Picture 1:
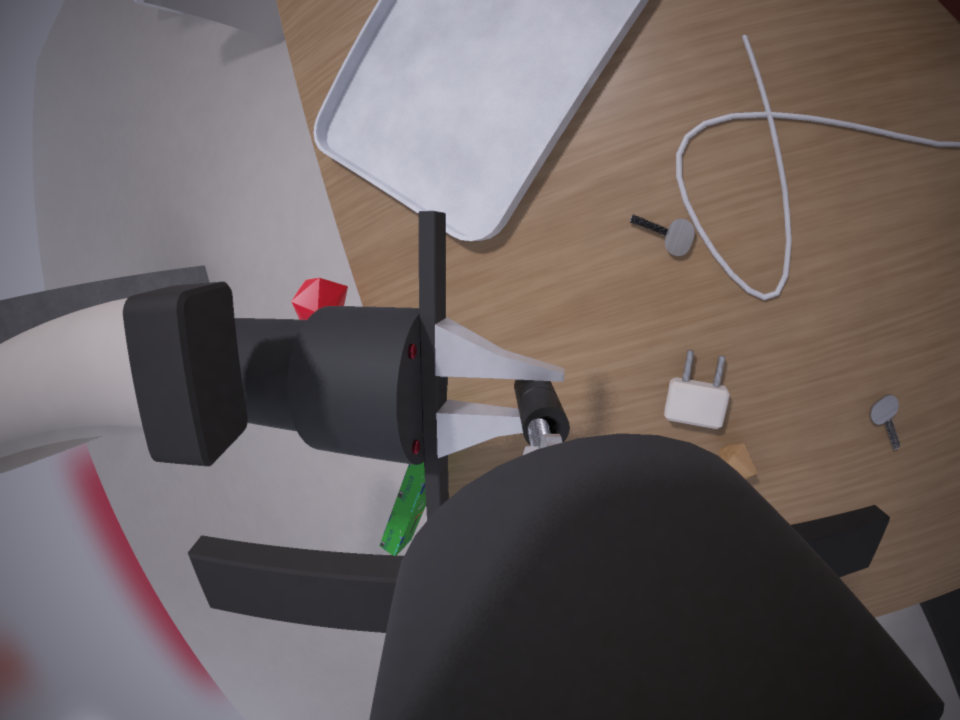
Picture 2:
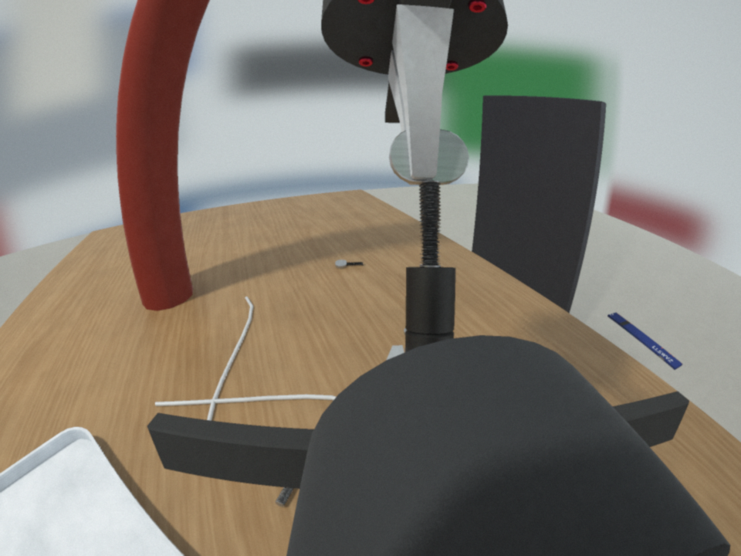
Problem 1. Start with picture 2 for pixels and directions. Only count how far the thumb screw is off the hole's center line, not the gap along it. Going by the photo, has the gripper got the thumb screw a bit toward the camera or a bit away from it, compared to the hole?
A bit toward the camera, 2.6 mm.
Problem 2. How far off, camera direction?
2.6 mm too close to the camera.
